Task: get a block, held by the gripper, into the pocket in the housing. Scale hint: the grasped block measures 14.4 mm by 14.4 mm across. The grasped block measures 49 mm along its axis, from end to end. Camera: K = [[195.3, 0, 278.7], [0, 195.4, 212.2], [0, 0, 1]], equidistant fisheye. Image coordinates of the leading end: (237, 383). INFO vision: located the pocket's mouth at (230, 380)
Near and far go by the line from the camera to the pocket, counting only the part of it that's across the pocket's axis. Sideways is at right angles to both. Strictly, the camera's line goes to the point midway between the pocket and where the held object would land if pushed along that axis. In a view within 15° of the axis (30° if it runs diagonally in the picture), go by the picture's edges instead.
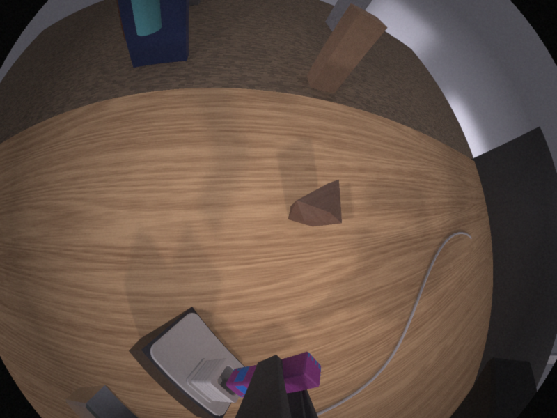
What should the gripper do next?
Swing the block's back end 2.1 degrees down in the image, pivoting on its leading end. Move the block 1.9 mm up in the image and 4.3 mm away from the camera. Then push it straight in.
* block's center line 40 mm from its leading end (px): (296, 373)
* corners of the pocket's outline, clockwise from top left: (228, 364), (243, 378), (234, 396), (216, 381)
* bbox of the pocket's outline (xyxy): [216, 364, 243, 396]
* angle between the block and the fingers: 74.5 degrees
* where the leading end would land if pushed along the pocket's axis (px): (226, 383)
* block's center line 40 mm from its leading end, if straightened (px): (296, 376)
